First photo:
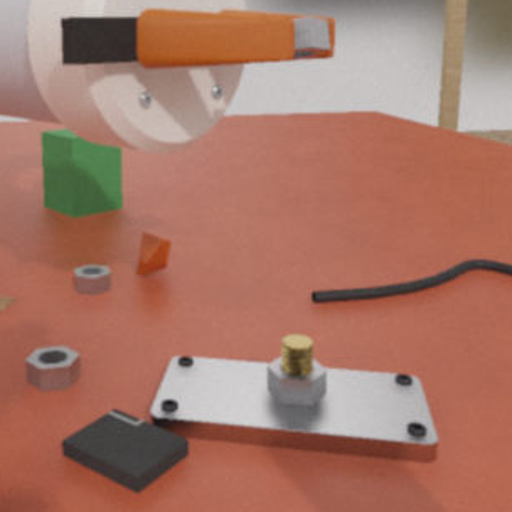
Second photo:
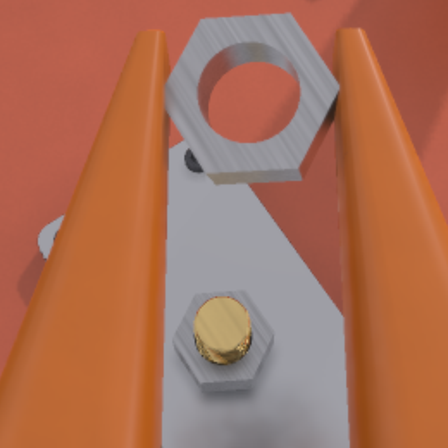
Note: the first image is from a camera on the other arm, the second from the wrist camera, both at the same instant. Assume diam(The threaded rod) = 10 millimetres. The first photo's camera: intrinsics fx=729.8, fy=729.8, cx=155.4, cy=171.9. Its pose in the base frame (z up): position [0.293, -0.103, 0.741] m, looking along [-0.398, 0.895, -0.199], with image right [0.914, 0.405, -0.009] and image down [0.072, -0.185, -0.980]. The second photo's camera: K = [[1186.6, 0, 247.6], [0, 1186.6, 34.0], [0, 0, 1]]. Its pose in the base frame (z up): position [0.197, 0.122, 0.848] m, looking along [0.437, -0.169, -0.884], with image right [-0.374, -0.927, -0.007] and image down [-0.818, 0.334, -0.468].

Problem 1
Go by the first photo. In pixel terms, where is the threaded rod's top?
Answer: (297, 340)
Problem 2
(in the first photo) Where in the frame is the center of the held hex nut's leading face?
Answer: (296, 55)
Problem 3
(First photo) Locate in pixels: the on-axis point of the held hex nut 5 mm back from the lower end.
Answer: (294, 37)
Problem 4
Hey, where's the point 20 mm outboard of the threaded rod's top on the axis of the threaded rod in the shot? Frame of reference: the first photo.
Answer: (299, 279)
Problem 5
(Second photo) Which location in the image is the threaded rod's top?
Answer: (221, 322)
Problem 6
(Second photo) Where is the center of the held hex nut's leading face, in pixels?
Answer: (256, 108)
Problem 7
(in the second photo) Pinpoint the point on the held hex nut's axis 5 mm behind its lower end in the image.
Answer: (251, 99)
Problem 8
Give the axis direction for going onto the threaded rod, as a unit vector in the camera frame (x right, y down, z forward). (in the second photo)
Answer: [0.01, 0.47, 0.88]
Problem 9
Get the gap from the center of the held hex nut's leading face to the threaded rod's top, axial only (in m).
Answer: 0.088 m
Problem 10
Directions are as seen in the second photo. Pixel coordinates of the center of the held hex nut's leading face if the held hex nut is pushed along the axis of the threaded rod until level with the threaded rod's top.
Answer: (257, 318)
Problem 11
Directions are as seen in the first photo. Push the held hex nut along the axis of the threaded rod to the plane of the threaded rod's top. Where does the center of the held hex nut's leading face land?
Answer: (288, 347)
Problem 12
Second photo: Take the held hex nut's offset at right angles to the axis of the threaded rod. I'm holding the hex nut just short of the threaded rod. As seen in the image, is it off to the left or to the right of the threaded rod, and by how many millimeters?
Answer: To the right, 6 mm
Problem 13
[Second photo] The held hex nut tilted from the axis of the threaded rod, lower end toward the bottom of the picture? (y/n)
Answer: no
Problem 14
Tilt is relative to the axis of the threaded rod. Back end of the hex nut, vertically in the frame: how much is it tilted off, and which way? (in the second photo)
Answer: 12.7°, down
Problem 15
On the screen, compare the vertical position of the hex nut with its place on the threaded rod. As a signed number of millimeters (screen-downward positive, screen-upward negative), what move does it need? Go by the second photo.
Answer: +1 mm
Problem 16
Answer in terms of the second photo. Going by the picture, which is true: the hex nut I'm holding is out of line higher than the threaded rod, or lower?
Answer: higher
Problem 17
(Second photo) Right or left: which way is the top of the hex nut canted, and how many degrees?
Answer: Left, 5.3 degrees
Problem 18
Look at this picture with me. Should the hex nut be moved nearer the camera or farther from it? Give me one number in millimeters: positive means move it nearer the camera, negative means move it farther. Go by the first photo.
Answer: -5 mm
